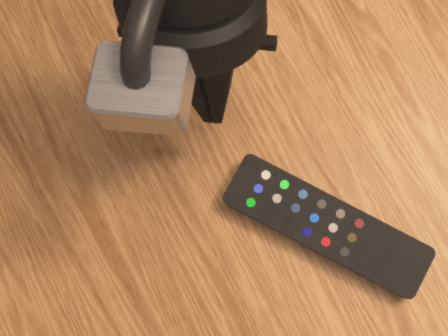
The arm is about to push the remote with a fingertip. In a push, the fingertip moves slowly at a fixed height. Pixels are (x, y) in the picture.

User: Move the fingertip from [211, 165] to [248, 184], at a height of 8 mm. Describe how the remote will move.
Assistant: It slides along with almost no turn.
